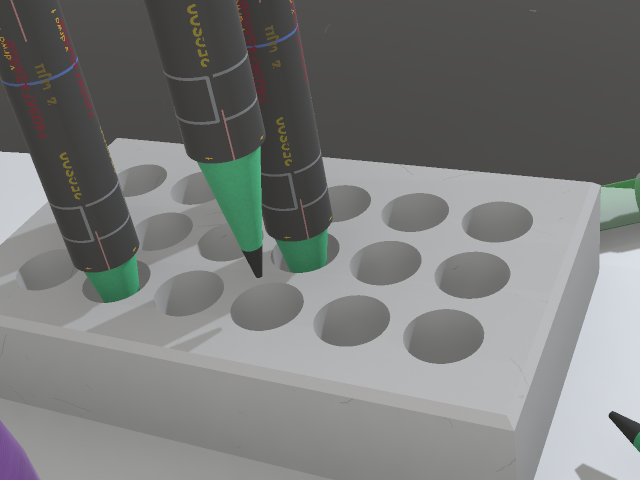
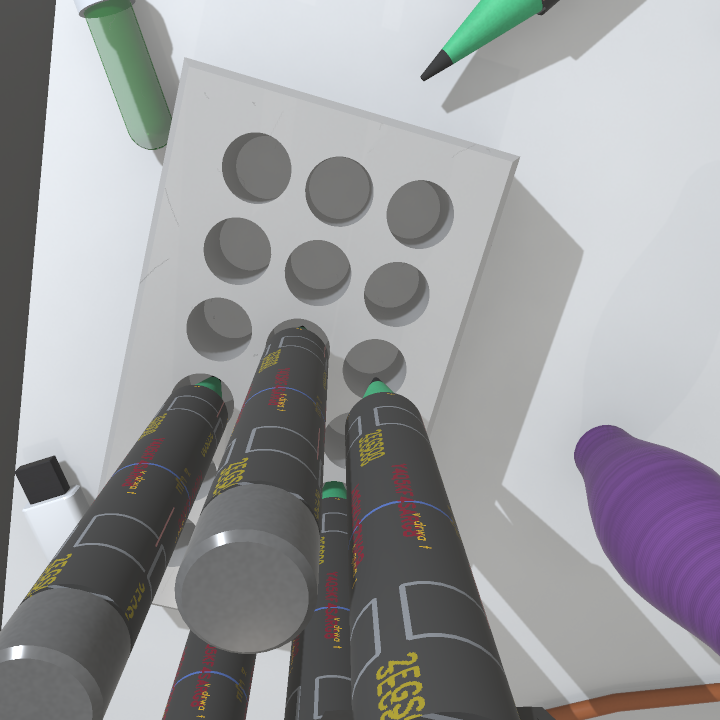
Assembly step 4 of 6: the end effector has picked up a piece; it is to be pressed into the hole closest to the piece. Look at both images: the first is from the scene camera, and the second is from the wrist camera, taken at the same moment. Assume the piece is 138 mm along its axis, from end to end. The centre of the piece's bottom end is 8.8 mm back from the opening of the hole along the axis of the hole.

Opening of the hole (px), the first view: [266, 305]
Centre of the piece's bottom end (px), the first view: [259, 275]
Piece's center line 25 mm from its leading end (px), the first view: [235, 182]
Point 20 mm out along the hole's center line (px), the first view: [249, 235]
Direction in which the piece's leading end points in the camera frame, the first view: [0.15, 0.80, 0.58]
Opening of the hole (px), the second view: [374, 370]
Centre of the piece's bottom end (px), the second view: [375, 380]
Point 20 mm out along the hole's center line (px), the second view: [378, 393]
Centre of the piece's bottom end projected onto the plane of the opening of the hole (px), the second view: [374, 370]
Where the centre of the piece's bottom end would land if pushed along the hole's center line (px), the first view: [266, 305]
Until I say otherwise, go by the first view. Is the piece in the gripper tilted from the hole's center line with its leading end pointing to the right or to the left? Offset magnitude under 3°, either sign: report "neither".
neither
